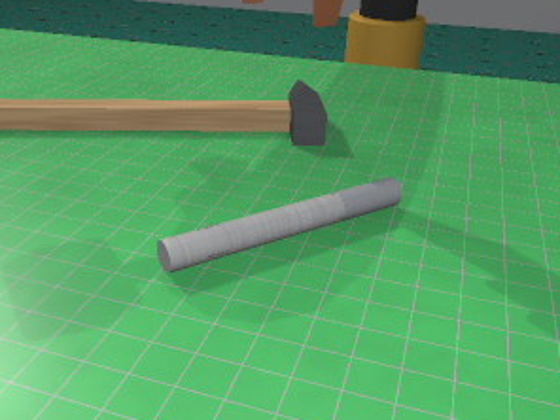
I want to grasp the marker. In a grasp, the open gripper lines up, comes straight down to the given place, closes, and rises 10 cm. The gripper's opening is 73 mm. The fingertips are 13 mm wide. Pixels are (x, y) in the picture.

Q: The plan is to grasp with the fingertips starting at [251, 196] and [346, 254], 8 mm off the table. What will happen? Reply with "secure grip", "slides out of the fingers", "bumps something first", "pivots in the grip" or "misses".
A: secure grip
